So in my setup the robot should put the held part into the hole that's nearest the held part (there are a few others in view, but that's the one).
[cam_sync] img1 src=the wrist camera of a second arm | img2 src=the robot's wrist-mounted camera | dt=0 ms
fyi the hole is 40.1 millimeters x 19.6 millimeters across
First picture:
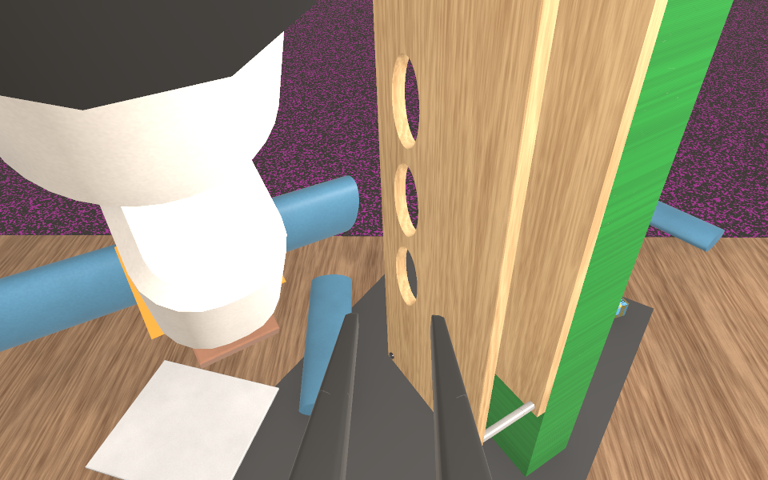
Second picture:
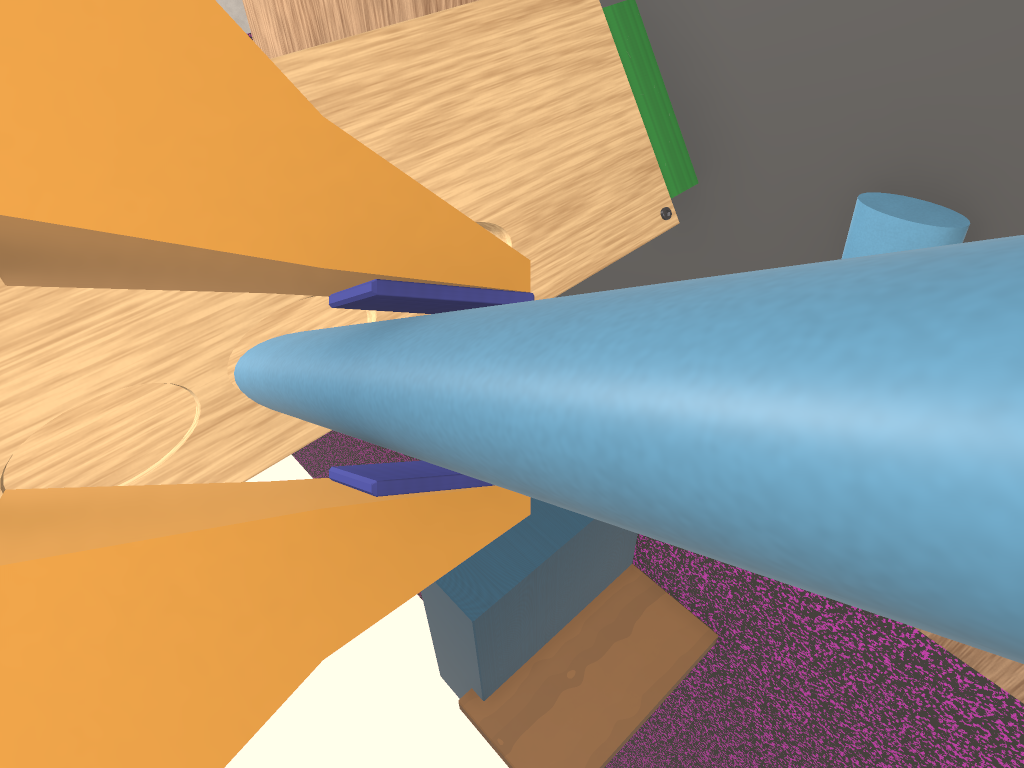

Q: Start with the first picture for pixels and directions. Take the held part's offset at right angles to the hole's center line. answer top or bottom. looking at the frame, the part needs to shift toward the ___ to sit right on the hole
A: bottom
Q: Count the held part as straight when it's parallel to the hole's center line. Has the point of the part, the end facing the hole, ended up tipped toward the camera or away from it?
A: Away from it
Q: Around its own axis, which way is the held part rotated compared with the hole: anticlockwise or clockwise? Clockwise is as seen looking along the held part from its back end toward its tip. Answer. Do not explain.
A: Clockwise
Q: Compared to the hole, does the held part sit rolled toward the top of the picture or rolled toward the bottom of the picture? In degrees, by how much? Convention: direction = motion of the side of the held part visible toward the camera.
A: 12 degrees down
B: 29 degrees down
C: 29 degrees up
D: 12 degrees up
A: B
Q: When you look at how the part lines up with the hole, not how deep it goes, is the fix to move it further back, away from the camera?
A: No
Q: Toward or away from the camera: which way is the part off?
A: Away from the camera
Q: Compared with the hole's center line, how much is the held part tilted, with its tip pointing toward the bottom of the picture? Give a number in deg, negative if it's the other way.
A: +3
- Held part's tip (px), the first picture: (345, 204)
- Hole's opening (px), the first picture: (405, 201)
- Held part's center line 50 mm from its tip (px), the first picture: (234, 240)
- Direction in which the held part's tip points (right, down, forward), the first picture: [0.85, -0.31, 0.42]
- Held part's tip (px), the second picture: (333, 374)
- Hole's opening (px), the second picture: (306, 341)
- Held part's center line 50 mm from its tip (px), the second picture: (428, 382)
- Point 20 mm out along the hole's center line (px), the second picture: (332, 337)
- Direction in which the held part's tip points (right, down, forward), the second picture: [-0.50, -0.03, 0.86]
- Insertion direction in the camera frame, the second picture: [-0.54, 0.00, 0.84]
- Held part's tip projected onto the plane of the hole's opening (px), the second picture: (296, 375)
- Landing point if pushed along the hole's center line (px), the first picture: (398, 184)
